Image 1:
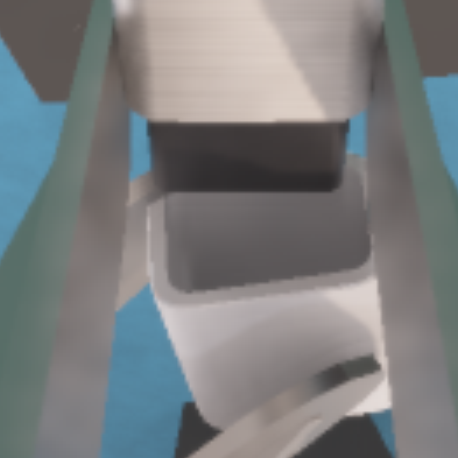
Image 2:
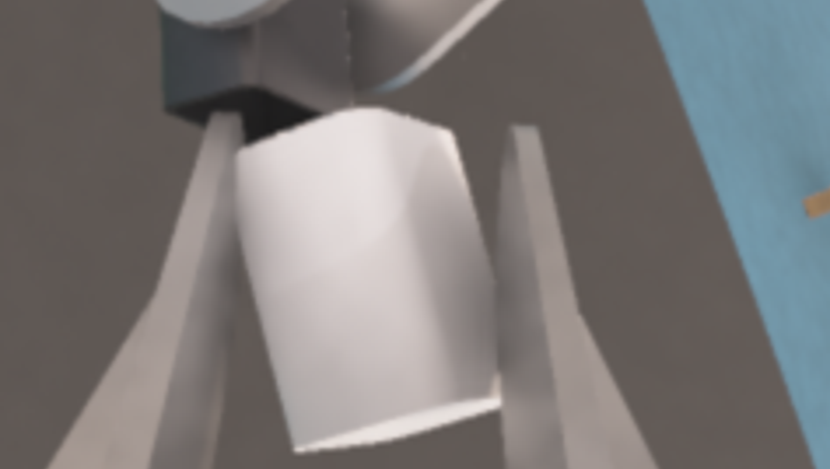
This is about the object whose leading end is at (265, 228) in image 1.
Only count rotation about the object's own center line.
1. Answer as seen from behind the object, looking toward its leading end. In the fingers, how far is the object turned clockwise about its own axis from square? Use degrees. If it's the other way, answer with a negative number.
-26
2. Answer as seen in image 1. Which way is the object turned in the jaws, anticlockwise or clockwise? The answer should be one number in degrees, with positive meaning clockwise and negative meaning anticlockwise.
+26
